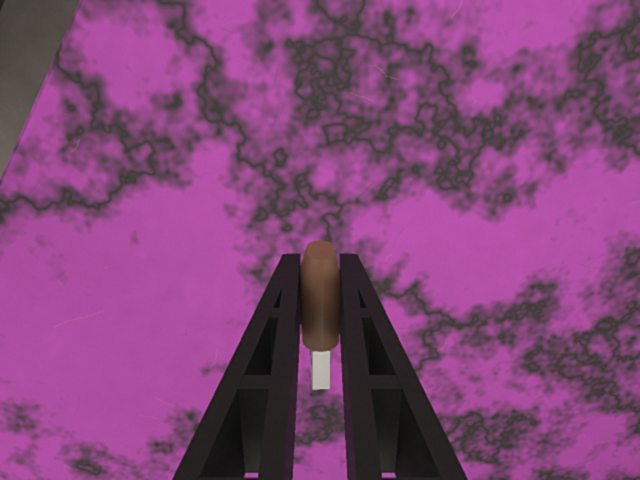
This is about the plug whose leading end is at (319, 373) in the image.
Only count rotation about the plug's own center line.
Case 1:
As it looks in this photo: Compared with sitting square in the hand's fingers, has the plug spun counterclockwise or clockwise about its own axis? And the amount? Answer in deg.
Counterclockwise, 4°
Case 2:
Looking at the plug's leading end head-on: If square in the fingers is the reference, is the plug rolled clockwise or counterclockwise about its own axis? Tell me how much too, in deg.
Clockwise, 4°
